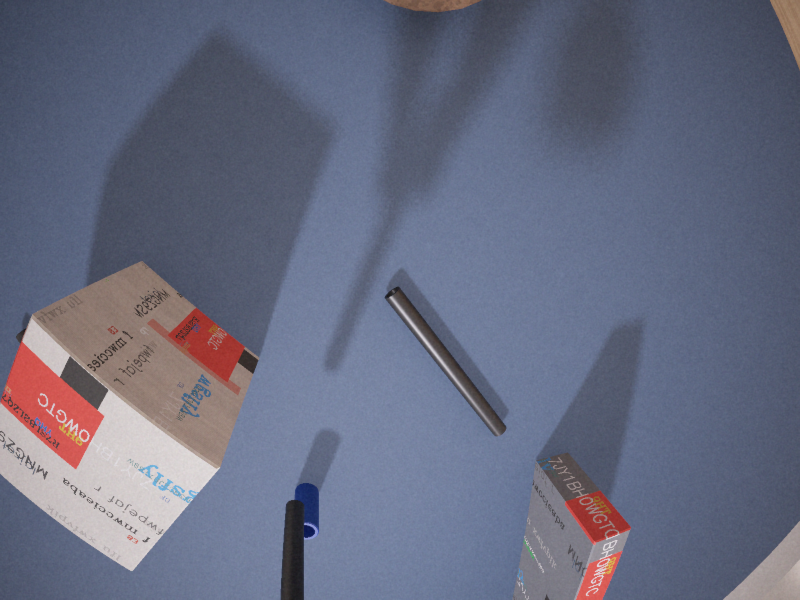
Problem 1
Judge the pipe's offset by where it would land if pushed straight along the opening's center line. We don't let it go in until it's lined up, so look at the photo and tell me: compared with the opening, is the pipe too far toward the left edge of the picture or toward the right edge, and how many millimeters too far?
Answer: Toward the left edge, 4 mm
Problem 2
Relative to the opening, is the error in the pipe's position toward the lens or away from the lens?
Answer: Toward the lens
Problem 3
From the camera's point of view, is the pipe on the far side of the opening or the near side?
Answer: The near side
